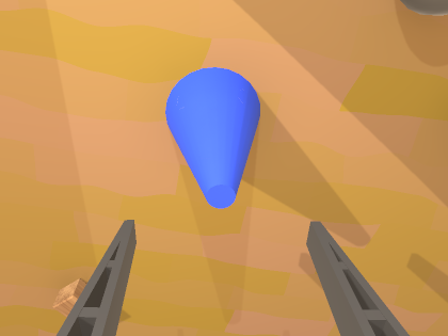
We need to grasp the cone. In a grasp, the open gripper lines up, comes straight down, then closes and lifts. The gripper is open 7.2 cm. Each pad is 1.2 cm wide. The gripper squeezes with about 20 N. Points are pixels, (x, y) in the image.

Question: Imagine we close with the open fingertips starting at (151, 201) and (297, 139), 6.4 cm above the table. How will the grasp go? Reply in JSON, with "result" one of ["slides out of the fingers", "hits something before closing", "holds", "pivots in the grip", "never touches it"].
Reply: {"result": "holds"}
